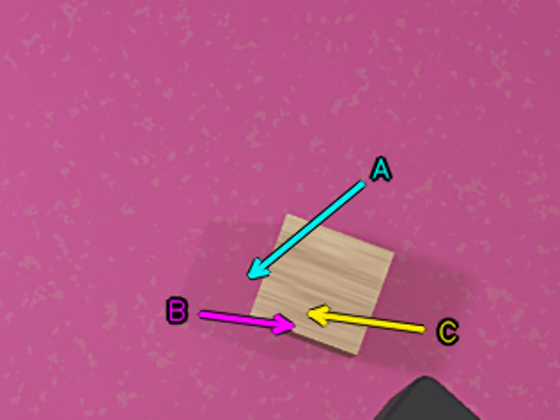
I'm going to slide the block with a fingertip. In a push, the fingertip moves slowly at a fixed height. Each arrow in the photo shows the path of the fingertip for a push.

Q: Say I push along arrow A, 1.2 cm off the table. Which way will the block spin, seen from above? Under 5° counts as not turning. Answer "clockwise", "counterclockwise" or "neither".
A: counterclockwise
